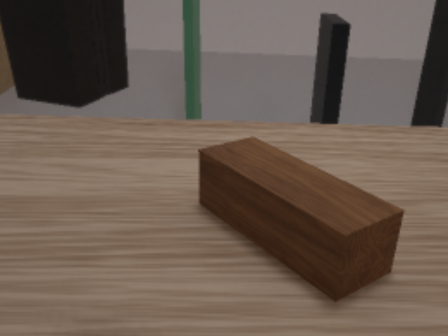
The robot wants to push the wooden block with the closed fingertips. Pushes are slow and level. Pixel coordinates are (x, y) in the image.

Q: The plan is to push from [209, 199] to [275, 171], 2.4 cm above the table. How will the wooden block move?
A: It slides, and turns clockwise by about 40° (seen from above).
